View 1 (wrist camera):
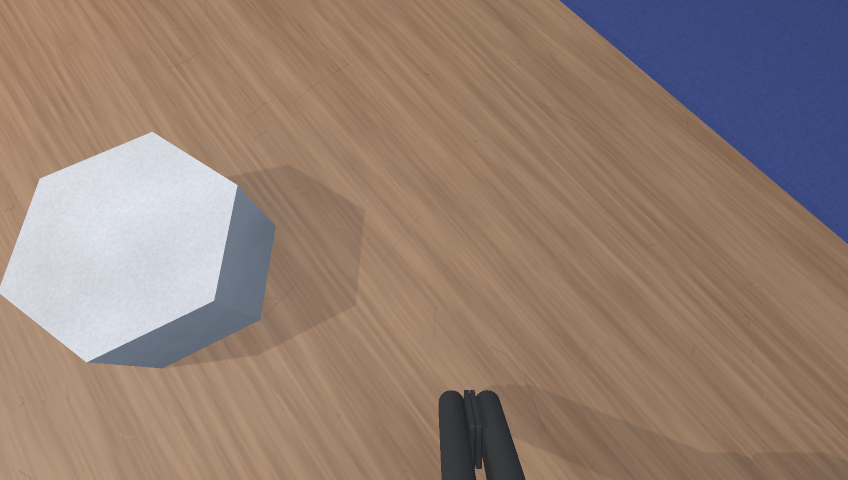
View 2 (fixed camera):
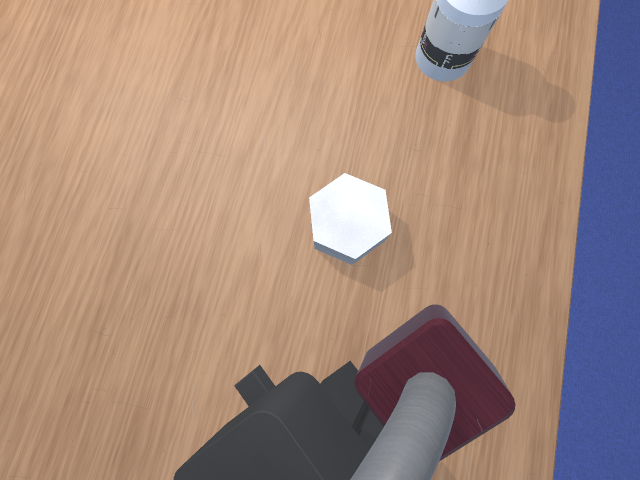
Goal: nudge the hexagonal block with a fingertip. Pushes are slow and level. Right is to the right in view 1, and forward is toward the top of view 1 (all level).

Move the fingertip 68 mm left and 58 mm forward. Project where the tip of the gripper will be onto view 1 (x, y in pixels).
[235, 199]

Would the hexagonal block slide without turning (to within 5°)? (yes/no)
no

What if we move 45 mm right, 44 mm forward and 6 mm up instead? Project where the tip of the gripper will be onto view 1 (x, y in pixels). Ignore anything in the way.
[629, 235]
